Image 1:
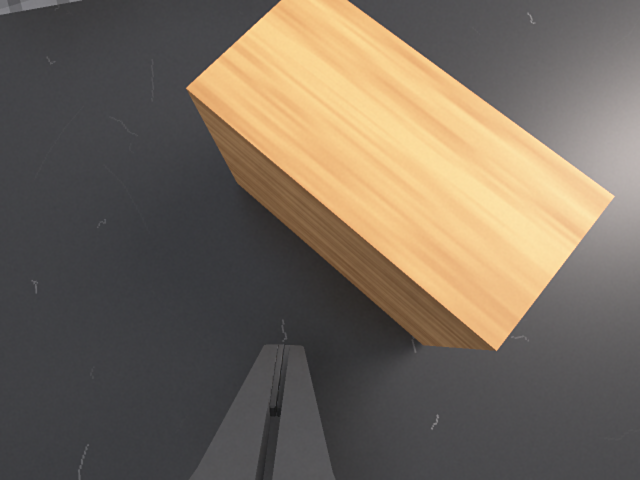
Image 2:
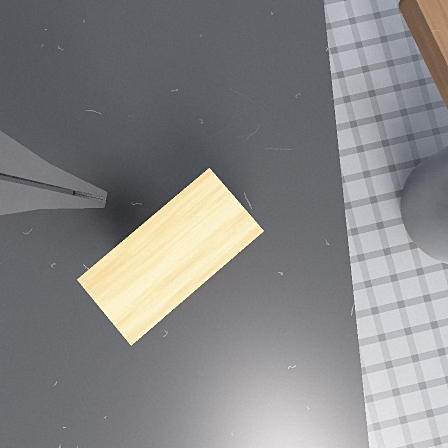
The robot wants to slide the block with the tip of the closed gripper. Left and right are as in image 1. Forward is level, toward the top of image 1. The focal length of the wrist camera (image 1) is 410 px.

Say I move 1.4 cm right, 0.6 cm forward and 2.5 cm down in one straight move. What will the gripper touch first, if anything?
Nothing

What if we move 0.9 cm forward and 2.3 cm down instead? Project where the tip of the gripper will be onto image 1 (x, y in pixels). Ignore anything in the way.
(290, 318)

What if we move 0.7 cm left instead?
(258, 349)
